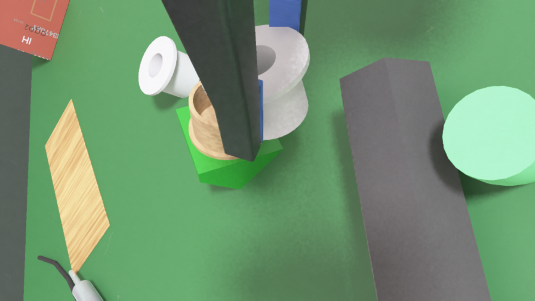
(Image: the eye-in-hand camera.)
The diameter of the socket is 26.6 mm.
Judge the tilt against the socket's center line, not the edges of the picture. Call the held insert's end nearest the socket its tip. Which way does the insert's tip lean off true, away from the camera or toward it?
Toward

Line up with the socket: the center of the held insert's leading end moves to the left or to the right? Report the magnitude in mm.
16.5 mm left

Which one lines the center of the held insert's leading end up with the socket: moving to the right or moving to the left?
left

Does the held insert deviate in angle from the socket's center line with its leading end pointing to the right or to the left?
right

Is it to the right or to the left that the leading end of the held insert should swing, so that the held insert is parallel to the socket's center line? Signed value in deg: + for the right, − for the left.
-17

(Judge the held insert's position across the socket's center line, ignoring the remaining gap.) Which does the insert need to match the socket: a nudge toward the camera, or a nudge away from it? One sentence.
It needs a nudge away from the camera.

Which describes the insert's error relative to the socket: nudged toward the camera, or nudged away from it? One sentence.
It's nudged toward the camera.

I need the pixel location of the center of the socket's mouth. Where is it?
(225, 98)

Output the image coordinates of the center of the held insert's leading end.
(271, 110)

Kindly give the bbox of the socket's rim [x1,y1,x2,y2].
[193, 75, 258, 123]

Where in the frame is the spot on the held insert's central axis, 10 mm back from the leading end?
(263, 88)

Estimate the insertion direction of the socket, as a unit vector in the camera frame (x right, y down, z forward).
[-0.03, 0.59, 0.81]

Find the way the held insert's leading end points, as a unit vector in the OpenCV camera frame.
[0.26, 0.60, 0.76]

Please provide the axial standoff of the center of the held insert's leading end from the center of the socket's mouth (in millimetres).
25.8

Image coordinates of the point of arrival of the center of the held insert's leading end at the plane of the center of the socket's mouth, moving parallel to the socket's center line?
(269, 157)
